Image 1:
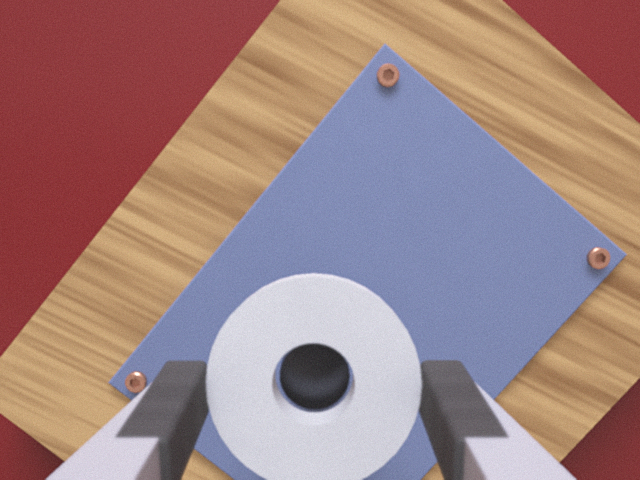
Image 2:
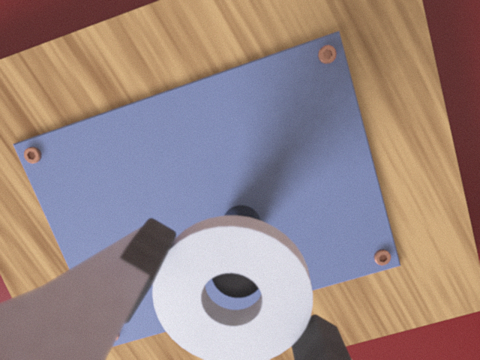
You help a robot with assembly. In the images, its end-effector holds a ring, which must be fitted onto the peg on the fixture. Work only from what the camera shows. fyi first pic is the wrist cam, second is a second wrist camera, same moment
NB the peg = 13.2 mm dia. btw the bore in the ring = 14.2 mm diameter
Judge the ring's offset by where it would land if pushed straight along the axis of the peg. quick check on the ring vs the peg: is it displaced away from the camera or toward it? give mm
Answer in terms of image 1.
toward the camera, 1.5 mm
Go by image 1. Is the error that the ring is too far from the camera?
No
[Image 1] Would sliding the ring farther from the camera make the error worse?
No
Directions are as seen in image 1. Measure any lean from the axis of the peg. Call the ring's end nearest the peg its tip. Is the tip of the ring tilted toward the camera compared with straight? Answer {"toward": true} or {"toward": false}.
{"toward": false}
